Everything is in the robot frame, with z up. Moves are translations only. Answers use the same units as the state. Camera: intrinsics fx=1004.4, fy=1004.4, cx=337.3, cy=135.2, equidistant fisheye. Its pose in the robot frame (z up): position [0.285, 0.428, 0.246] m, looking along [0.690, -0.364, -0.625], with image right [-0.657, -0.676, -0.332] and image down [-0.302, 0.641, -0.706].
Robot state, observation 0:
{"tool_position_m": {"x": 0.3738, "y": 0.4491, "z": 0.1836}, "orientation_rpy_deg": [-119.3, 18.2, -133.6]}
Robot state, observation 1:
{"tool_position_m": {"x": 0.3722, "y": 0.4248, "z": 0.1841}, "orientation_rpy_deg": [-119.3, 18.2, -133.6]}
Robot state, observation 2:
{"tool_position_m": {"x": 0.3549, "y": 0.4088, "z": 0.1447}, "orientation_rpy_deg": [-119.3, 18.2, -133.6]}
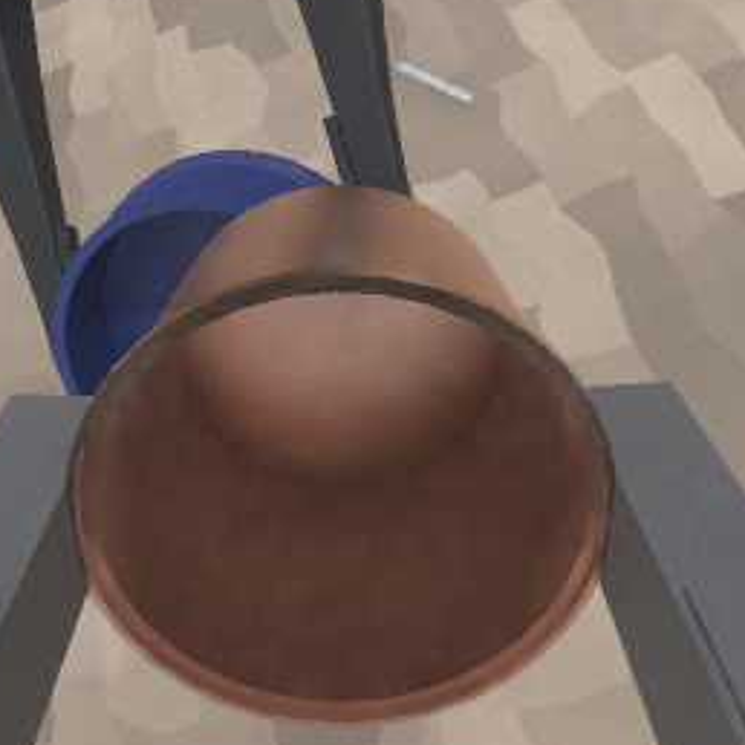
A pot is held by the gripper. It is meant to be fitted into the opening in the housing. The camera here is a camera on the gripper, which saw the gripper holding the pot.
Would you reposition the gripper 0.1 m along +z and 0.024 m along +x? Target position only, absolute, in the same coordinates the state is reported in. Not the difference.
{"x": 0.3789, "y": 0.4088, "z": 0.2447}

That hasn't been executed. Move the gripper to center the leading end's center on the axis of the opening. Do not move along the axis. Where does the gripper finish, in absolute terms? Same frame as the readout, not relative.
{"x": 0.3716, "y": 0.4283, "z": 0.1429}
